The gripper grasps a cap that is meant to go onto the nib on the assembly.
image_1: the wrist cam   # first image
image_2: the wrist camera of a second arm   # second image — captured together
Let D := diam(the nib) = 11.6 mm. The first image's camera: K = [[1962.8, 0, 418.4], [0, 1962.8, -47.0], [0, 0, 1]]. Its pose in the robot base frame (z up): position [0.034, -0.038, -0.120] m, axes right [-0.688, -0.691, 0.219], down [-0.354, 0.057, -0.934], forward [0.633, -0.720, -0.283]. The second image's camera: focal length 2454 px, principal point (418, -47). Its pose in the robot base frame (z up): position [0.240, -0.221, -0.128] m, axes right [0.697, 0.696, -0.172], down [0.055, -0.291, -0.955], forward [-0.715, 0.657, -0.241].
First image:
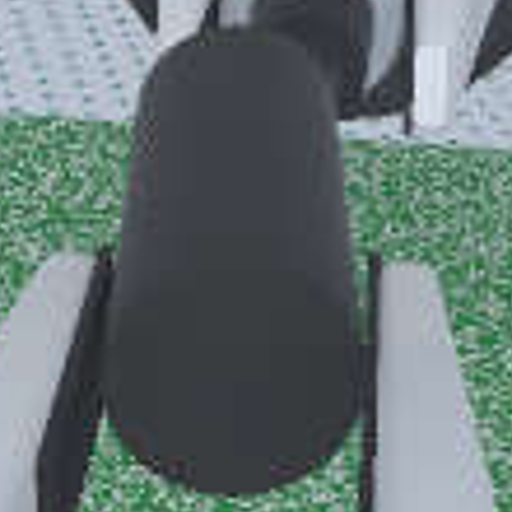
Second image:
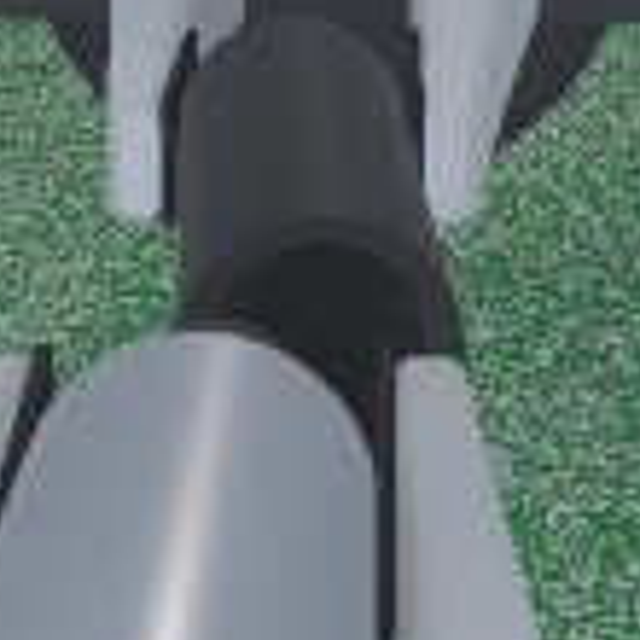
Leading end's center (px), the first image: (236, 116)
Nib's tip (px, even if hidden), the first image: (302, 105)
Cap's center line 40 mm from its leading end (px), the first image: (235, 362)
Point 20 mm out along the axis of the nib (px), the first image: (288, 221)
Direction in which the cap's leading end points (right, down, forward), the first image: [-0.09, -0.30, 0.95]
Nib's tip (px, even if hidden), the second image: (223, 369)
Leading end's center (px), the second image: (320, 354)
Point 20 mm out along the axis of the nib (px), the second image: (245, 257)
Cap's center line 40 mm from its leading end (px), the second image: (292, 133)
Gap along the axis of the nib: 2.5 mm
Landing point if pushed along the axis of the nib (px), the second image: (319, 370)
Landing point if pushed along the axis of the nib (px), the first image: (238, 103)

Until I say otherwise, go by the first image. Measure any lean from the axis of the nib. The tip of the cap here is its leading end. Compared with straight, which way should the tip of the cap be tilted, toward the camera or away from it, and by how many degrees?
Toward the camera, 4°

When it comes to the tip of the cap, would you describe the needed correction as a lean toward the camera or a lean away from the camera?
Toward

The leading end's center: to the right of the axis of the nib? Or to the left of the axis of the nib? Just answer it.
Left

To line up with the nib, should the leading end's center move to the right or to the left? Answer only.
Right

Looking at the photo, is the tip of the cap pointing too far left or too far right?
It's pointing too far left.

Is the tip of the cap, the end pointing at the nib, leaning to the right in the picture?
No

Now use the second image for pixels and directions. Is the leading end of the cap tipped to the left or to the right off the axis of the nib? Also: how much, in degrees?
Right, 5°

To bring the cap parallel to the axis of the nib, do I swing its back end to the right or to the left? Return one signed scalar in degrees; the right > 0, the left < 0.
5

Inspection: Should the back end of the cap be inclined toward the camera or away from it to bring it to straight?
The back end should be inclined 2° away from the camera.
